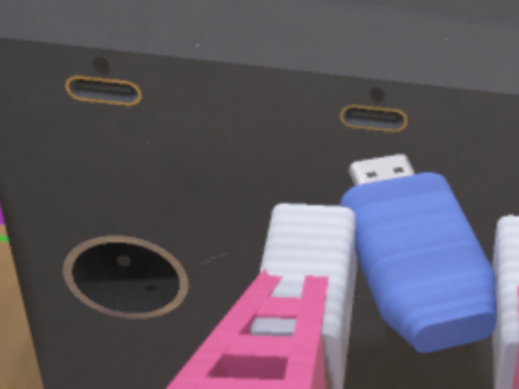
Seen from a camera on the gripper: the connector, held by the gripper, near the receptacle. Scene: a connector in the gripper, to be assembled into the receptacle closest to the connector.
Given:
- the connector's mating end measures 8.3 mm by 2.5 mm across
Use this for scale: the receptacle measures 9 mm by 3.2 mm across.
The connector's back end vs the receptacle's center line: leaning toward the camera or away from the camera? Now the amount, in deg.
Away, 1 deg

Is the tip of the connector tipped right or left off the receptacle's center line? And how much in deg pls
Left, 16 deg

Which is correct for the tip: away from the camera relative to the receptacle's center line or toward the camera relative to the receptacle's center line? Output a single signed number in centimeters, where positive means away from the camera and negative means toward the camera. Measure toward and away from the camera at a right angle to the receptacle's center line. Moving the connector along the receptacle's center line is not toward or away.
-0.14

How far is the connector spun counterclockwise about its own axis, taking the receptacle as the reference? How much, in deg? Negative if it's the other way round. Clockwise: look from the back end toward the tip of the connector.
6

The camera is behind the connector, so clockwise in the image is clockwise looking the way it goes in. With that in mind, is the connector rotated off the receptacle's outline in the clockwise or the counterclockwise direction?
It's rotated off in the counterclockwise direction.

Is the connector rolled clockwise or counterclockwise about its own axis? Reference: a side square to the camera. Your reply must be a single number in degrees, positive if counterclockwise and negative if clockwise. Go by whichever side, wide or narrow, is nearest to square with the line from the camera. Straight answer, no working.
-19

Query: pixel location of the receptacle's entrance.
(374, 118)

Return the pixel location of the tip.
(378, 164)

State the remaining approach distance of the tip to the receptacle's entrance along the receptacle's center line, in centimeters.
1.23 cm

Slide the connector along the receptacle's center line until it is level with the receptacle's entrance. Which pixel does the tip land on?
(377, 110)

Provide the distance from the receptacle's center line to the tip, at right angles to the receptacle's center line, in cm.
0.14 cm
